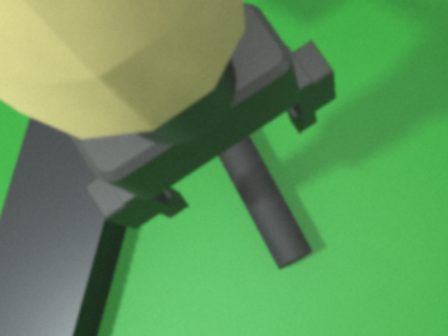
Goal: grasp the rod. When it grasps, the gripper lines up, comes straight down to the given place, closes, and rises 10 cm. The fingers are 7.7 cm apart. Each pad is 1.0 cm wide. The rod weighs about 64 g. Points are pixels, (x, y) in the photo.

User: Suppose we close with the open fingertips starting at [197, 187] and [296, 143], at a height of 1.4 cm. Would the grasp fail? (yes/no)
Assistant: no
